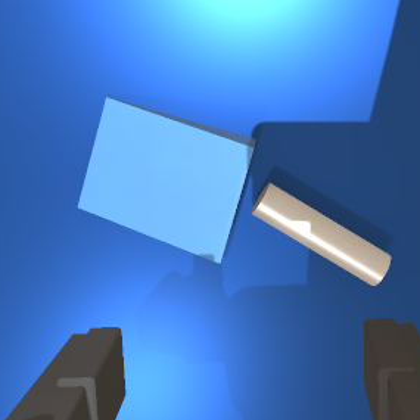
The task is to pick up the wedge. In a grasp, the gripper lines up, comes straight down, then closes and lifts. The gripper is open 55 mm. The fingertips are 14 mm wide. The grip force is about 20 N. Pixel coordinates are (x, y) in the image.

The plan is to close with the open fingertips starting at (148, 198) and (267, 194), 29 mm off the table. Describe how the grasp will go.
The fingers miss it, and close on air.
